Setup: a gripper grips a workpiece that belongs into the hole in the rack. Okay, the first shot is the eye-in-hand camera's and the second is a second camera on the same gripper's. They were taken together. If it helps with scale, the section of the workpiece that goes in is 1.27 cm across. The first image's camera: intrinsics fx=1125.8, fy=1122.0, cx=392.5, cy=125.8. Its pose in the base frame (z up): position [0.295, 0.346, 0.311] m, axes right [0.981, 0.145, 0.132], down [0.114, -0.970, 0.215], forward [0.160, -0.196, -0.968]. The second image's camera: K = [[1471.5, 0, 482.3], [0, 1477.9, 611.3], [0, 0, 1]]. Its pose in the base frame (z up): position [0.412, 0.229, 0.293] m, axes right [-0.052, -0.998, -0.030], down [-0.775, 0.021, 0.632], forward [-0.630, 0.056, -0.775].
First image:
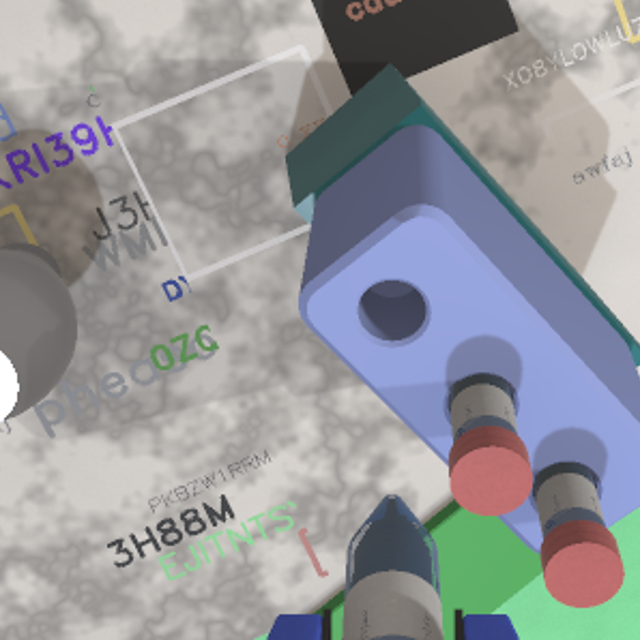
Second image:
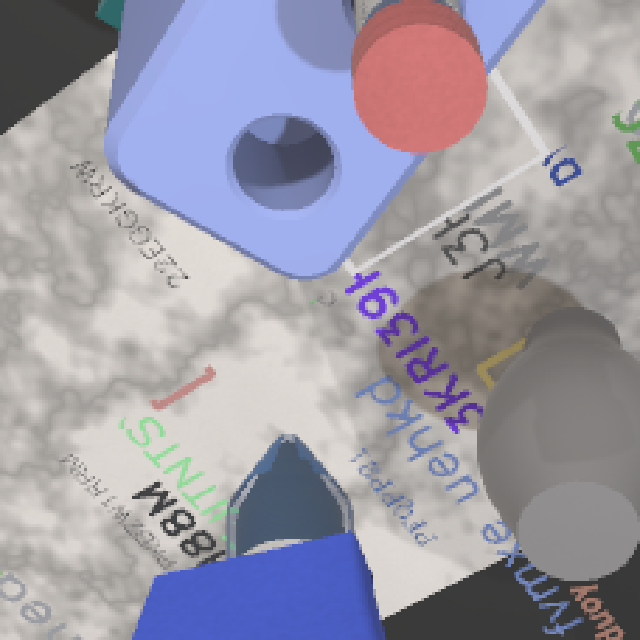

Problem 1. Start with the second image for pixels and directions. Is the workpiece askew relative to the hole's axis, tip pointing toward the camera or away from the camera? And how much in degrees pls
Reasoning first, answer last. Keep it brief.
Tip at (288, 445)
10 mm back along its center line: (290, 507)
If it were straight, that would be at (290, 507)
The difference has a component of 0.2 px toward the camera
At about 7.45 px/mm, that's 0.2 / 7.45 = 0.0 mm
Its tail end leans asin(0.0 / 10) = 0° that way
Answer: 0 deg
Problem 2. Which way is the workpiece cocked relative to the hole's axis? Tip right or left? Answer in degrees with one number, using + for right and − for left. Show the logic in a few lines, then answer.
Tip at (288, 445)
10 mm back along its center line: (290, 507)
If it were straight, that would be at (290, 507)
The difference has a component of 0.1 px left
At about 9.88 px/mm, that's 0.1 / 9.88 = 0.0 mm
Its tail end leans asin(0.0 / 10) = 0° that way
Answer: 0
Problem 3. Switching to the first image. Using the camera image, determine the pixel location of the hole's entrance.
(391, 313)
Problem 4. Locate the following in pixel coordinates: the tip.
(392, 503)
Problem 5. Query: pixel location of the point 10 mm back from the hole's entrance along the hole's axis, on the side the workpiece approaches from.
(391, 338)
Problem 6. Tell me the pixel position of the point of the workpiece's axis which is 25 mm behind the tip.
(392, 628)
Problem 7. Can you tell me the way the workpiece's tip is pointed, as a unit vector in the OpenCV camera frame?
[0.00, -0.33, 0.94]
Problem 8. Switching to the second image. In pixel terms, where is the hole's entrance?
(284, 168)
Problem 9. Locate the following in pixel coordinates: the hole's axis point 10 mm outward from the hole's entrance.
(285, 207)
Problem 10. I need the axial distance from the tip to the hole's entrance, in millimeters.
59.2 mm
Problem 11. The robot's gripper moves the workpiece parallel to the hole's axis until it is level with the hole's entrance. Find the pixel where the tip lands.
(281, 168)
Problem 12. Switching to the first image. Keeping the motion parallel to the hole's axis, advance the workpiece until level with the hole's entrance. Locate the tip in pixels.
(392, 311)
